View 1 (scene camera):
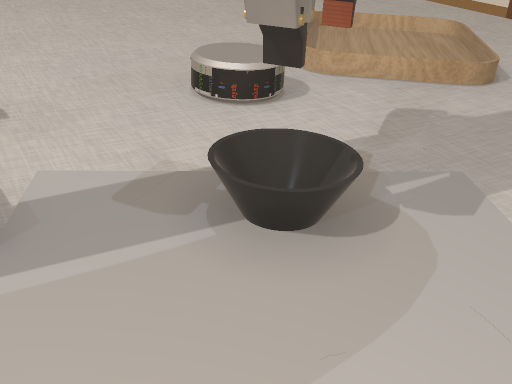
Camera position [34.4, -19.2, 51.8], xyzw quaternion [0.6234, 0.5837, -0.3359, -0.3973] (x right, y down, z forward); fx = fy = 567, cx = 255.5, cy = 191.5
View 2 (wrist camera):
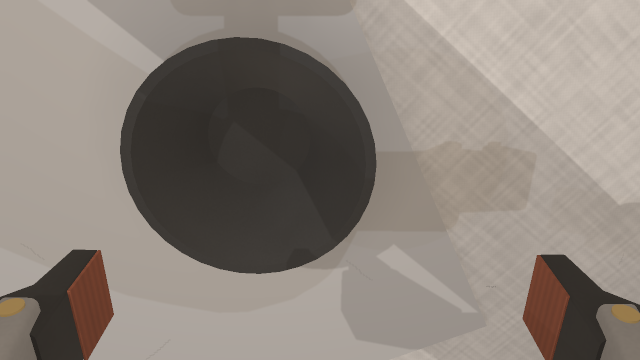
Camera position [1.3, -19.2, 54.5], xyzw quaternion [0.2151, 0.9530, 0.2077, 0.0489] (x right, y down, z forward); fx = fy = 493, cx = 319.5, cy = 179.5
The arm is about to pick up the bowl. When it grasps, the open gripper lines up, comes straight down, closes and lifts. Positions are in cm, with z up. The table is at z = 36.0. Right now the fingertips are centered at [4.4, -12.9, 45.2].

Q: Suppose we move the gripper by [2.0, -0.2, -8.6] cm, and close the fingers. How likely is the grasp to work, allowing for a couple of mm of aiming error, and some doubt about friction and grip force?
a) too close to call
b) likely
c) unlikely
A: a
